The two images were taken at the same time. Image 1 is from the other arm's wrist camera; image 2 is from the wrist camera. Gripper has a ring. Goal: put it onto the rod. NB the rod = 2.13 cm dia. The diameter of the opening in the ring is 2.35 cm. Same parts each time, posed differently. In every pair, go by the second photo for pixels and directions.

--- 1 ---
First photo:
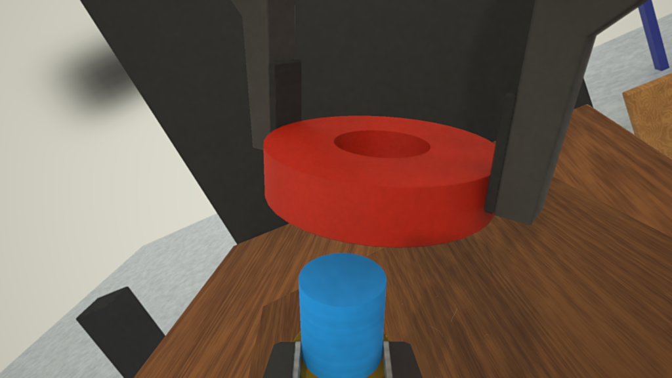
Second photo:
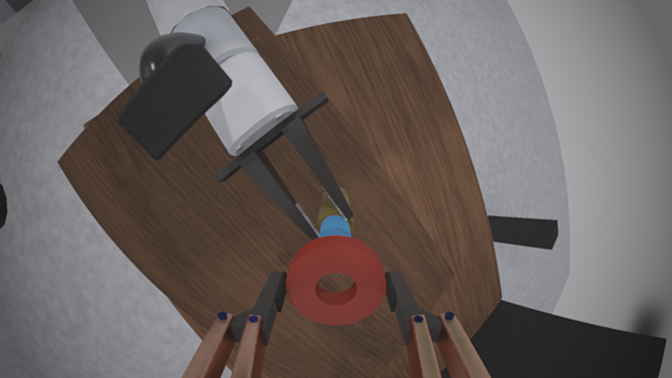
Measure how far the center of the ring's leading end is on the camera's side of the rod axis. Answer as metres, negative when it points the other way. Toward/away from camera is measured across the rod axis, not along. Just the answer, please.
-0.0164

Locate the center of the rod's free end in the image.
(335, 242)

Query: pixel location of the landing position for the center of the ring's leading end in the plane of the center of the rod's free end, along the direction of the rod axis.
(336, 264)

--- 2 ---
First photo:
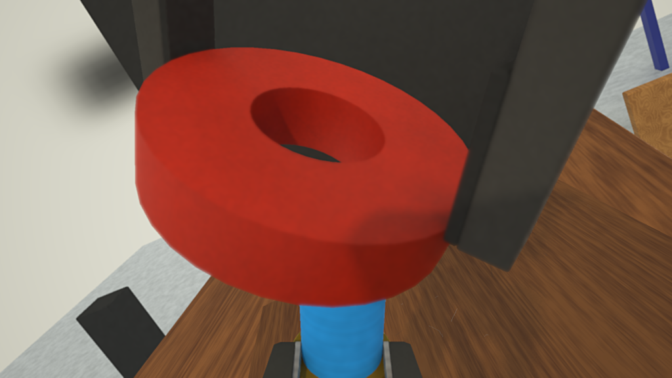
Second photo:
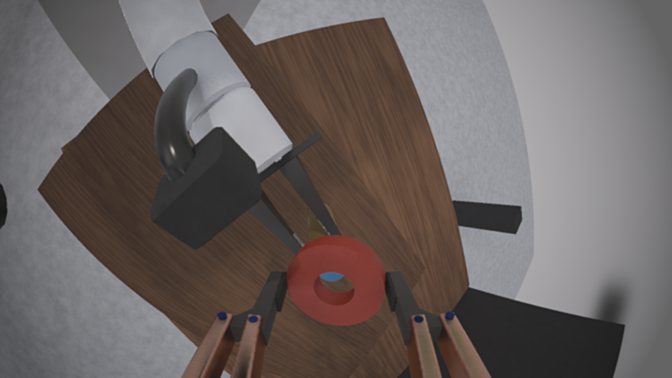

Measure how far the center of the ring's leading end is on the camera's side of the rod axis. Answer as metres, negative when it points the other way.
+0.0143

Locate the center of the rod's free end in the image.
(332, 269)

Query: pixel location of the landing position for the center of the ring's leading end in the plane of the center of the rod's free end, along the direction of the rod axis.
(331, 252)
